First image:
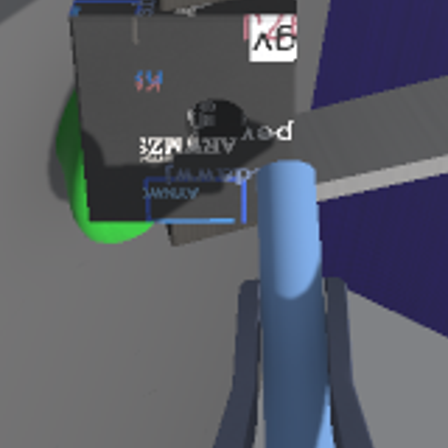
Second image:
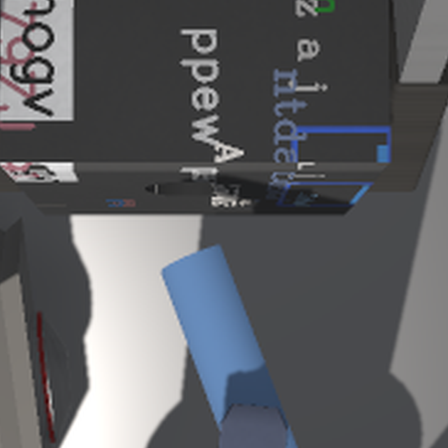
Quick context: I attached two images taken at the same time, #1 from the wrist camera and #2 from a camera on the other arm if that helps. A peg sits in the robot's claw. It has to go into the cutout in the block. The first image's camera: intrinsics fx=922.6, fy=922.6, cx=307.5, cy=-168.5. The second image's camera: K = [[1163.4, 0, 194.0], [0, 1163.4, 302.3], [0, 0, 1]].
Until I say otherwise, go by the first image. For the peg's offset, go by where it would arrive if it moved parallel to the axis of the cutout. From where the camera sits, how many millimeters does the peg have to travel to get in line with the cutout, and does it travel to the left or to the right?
11.7 mm, to the left
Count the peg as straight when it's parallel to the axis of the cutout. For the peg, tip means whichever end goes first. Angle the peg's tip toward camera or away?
away
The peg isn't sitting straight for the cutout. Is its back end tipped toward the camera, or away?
Away
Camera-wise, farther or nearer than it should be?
Farther
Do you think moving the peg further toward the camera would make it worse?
No
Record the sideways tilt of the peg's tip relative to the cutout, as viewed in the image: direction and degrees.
Left, 3.6°
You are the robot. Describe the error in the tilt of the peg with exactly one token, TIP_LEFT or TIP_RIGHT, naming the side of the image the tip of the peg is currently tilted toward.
TIP_LEFT
